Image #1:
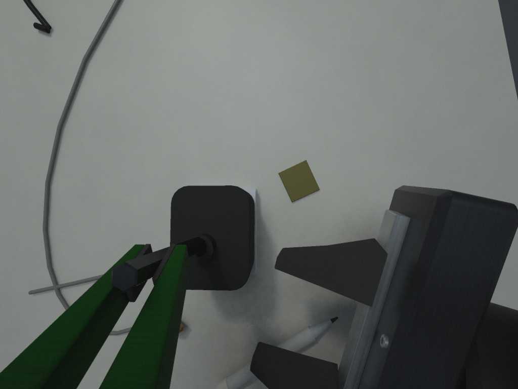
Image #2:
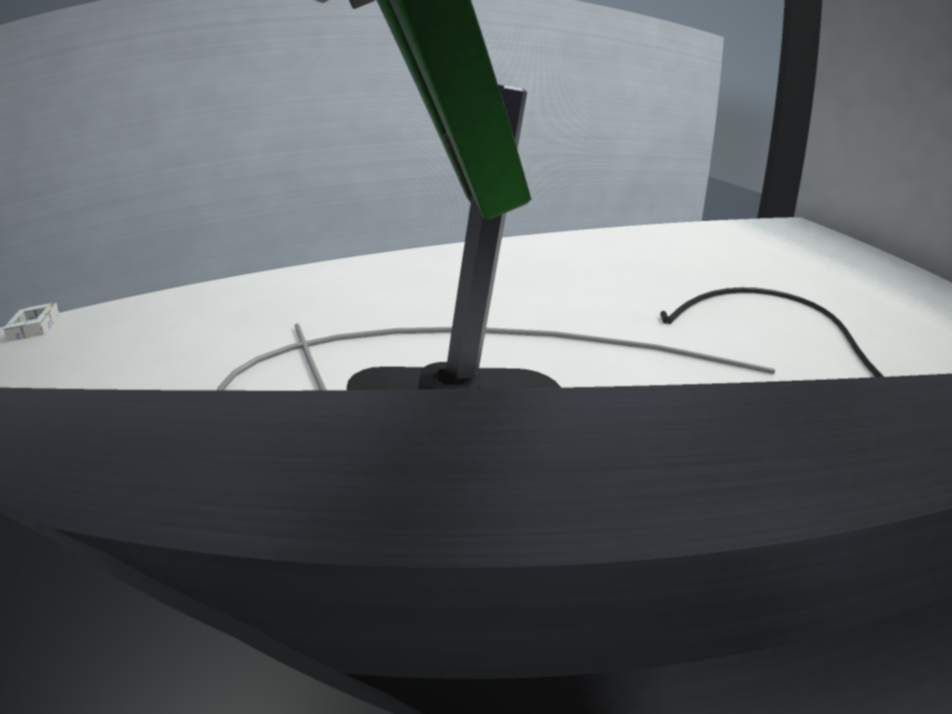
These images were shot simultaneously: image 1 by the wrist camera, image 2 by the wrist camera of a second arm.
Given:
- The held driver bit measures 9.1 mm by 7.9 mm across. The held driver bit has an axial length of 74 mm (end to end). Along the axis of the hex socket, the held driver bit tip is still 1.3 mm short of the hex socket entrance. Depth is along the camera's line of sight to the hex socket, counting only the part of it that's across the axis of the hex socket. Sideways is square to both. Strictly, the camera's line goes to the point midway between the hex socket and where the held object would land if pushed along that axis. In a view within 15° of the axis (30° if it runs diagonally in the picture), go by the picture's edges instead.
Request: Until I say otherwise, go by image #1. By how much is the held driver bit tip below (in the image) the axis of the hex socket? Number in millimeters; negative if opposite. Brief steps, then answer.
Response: Tip at (198, 244), hex socket at (199, 248)
Gap along the axis ≈ 1.3 mm
Pushed straight in, it lands at (199, 243)
Its miss has a component of 4.4 px up in the image
Scale that way ≈ 1.69 px/mm
Offset = 4.4 / 1.69 = 2.6 mm
So: -2.6

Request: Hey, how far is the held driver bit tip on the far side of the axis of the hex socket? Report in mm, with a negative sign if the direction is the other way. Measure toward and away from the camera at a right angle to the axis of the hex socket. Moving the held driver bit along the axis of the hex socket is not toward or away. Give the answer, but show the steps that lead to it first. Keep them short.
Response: Image #1: tip at (198, 244), hex socket at (199, 248)
Image #2: tip at (461, 372), hex socket at (450, 376)
Let g be the gap along the axis, d the offset away from image #1's camera, and s the offset downward in image #1
s ≈ -2.6 mm
In image #1 it looks -1.0 mm out along the axis: 0.32 g + 0.95 d + 0.02 s = -1.0
In image #2 it looks 1.5 mm out along the axis: 0.87 g + 0.37 d - 0.33 s = 1.5
Solving: g = 1.4 mm, d = -1.5 mm
So: -1.5

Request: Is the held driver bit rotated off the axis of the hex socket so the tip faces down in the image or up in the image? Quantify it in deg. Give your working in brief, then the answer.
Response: Tip at (198, 244)
50 mm back along its center line: (160, 261)
If it were straight, that would be at (160, 262)
The difference has a component of 1.6 px up in the image
At about 2.58 px/mm, that's 1.6 / 2.58 = 0.6 mm
Its tail end leans asin(0.6 / 50) = 1° that way, so its tip points down in the image
So: Down, 1°
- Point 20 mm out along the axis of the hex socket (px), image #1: (187, 255)
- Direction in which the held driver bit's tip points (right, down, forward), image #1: [0.06, 0.07, 1.00]
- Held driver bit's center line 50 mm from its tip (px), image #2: (492, 185)
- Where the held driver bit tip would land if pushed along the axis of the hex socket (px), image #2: (461, 376)
